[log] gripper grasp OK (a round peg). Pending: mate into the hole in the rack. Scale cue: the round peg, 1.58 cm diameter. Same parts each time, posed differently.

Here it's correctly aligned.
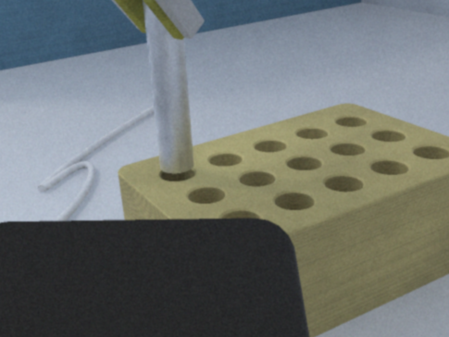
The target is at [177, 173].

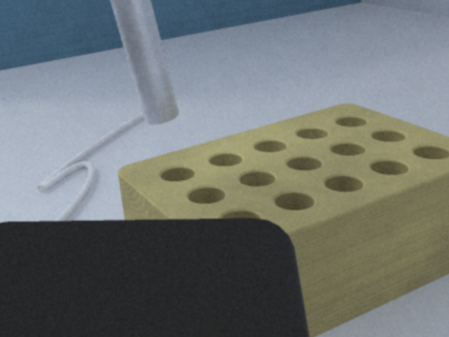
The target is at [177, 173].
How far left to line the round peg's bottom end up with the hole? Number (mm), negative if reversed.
-4.7
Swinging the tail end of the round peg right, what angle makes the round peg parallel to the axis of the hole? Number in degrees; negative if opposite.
+9
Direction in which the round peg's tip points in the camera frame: [0.23, 0.83, 0.51]

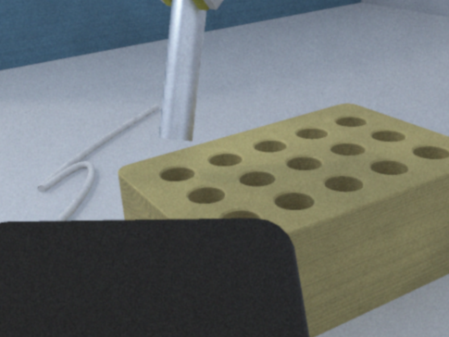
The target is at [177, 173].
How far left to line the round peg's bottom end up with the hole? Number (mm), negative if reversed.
+0.3
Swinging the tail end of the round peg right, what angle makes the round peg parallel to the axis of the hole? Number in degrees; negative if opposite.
-11
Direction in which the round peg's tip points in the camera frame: [-0.10, 0.99, 0.13]

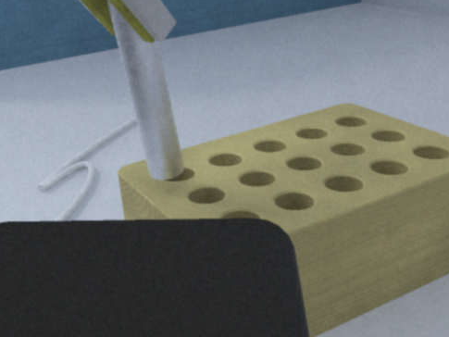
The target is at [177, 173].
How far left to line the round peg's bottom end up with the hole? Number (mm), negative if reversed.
-4.8
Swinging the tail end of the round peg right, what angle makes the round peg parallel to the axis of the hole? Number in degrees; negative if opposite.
+6
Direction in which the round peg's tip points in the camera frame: [0.18, 0.82, 0.54]

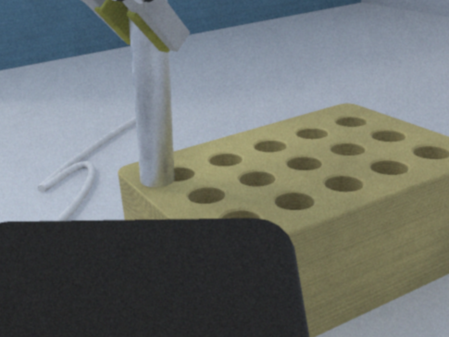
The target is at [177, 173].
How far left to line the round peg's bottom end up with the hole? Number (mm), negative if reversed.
-9.7
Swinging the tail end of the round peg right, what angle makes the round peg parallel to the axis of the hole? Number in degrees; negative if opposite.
-3
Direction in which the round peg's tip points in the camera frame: [0.03, 0.88, 0.48]

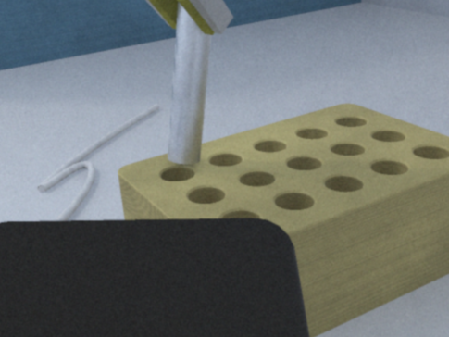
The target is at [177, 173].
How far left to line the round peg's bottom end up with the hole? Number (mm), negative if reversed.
+3.5
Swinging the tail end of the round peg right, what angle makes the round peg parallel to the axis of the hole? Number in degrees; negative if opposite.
-9
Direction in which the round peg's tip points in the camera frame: [-0.07, 0.92, 0.39]

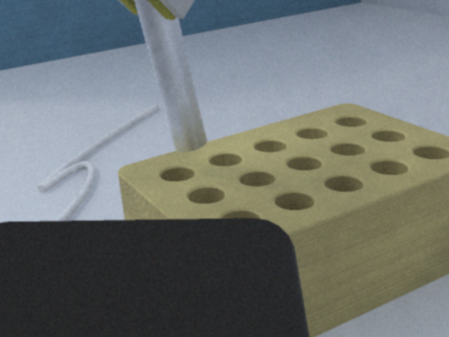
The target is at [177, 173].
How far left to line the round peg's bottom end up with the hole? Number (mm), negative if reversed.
+7.3
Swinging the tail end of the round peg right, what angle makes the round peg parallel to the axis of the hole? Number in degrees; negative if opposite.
+9
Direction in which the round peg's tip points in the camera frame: [0.24, 0.83, 0.51]
